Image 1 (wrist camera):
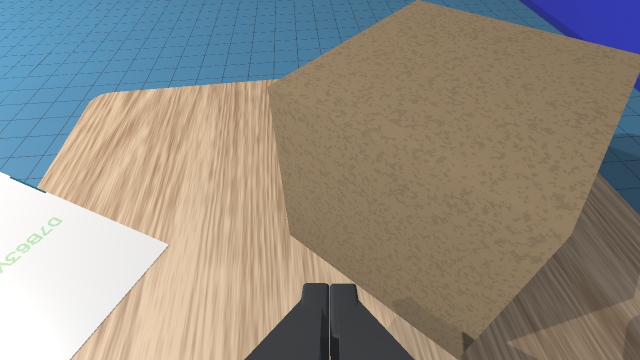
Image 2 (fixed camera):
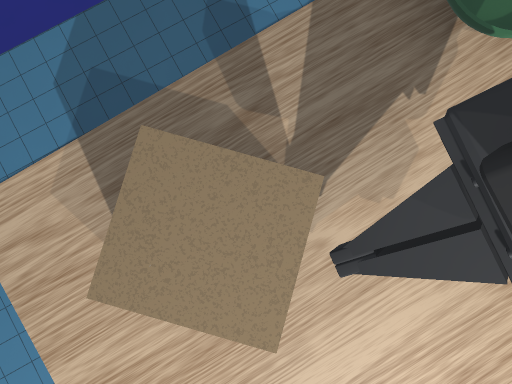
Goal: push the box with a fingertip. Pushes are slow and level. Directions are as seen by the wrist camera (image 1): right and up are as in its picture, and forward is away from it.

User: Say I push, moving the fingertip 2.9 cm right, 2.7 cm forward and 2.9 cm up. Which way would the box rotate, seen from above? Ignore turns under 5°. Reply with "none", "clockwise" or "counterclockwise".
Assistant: none
